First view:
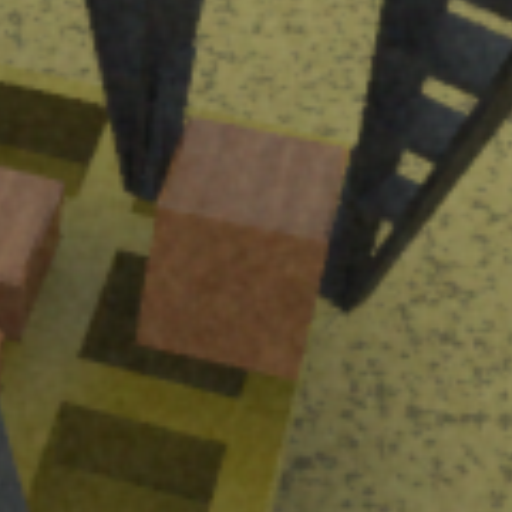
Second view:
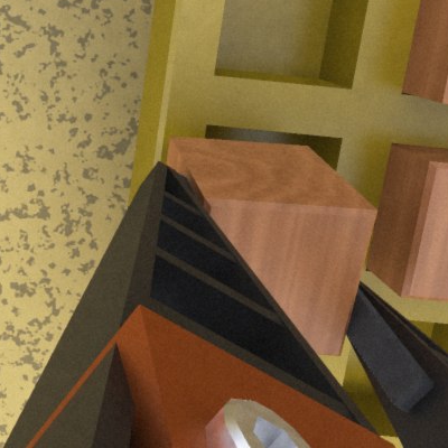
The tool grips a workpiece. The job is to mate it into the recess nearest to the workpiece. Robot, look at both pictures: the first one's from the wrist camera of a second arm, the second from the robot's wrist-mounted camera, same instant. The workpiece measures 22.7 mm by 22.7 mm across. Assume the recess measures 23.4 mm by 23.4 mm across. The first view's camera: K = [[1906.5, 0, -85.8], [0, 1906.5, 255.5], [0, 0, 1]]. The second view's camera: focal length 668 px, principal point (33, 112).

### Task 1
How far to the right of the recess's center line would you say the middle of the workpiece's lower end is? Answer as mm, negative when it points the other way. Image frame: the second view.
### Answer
-7.1
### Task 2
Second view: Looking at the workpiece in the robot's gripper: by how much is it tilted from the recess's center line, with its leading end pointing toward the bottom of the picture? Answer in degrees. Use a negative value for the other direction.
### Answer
-7
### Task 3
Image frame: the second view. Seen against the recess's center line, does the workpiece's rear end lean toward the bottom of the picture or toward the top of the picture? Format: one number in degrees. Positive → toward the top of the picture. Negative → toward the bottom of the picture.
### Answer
-7
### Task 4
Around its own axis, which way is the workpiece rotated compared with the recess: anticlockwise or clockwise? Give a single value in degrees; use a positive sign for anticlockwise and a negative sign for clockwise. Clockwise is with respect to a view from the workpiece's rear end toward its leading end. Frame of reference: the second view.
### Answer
1
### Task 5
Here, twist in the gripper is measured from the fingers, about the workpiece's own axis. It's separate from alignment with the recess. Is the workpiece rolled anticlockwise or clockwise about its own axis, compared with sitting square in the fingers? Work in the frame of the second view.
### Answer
Anticlockwise
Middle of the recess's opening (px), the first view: (175, 321)
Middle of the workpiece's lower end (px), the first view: (227, 316)
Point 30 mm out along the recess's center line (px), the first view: (203, 166)
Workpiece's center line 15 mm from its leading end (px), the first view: (244, 233)
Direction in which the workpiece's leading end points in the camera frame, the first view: [-0.05, 0.79, 0.61]
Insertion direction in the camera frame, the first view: [-0.03, 0.71, 0.70]
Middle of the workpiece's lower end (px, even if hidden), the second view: (226, 201)
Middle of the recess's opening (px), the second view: (263, 196)
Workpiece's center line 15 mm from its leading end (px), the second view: (253, 245)
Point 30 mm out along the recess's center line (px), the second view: (339, 267)
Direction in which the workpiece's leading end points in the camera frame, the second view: [0.01, -0.30, 0.95]
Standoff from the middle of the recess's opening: 2.7 mm
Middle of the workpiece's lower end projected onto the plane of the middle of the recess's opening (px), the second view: (222, 197)
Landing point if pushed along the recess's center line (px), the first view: (225, 329)
